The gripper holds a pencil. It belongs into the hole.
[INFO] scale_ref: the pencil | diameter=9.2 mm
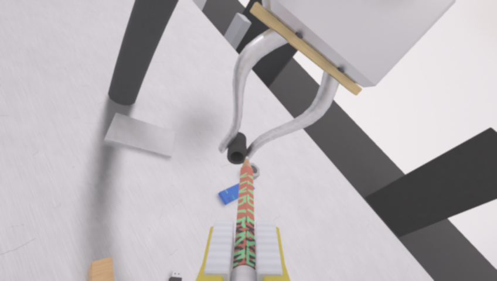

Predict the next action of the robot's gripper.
Swing the pencil's tail end 11.6° further from the camera, pivoting on its leading end. Shift the pencil 7 mm to the left and 2 mm further from the camera. Then guide it straight in.
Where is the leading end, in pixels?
(246,156)
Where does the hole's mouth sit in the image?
(236,156)
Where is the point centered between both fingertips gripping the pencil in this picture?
(244,234)
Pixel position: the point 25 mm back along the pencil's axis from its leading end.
(246,174)
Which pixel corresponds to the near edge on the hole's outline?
(236,151)
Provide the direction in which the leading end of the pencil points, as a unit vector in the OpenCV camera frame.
[0.00, -0.37, 0.93]
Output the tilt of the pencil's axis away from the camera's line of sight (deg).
26.2
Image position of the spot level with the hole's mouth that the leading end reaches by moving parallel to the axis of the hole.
(246,154)
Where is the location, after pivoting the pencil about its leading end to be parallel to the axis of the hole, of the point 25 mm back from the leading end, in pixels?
(247,180)
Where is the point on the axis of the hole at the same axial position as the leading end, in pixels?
(236,159)
